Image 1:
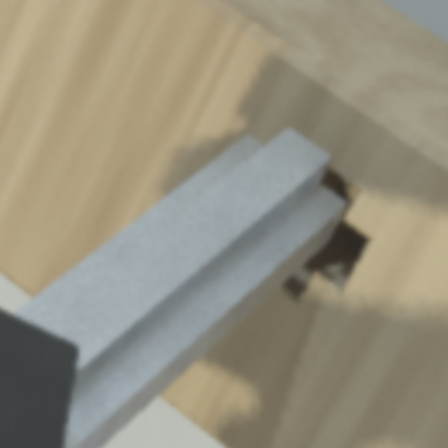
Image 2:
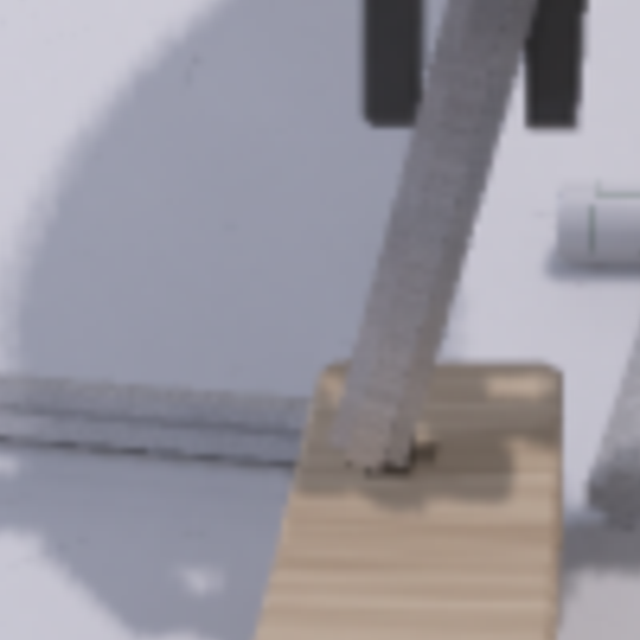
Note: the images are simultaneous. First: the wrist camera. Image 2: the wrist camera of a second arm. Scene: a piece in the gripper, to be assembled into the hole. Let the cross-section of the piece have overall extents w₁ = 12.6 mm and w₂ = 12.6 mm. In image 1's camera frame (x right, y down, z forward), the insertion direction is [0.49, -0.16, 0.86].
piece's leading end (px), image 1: (288, 188)
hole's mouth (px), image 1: (303, 229)
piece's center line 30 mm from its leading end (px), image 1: (131, 319)
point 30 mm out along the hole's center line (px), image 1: (148, 269)
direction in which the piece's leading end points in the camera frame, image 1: [0.49, -0.44, 0.75]
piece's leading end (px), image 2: (368, 449)
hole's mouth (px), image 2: (392, 452)
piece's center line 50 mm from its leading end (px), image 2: (450, 156)
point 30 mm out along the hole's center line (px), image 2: (386, 285)
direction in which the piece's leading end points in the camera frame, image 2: [-0.20, 0.93, 0.30]
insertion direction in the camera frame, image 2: [0.10, 0.93, 0.36]
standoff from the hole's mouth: 2.2 mm
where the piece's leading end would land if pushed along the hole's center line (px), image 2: (368, 460)
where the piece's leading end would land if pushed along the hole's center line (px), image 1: (298, 185)
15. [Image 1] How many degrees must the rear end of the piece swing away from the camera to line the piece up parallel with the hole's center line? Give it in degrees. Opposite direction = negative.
-6.3
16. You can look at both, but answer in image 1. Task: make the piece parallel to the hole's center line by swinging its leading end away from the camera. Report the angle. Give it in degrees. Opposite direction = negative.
+6.3
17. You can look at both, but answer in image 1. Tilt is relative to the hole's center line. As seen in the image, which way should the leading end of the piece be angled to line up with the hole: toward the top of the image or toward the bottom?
bottom
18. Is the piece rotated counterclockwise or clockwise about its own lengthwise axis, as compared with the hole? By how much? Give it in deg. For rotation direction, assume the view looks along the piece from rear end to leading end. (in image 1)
clockwise, 3.8 degrees
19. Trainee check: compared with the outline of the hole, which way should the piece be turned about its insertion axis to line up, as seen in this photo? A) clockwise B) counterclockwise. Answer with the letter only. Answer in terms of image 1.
B
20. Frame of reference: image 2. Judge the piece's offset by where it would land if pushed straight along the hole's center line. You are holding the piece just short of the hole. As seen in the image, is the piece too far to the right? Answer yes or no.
No
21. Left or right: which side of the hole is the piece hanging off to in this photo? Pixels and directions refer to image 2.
left
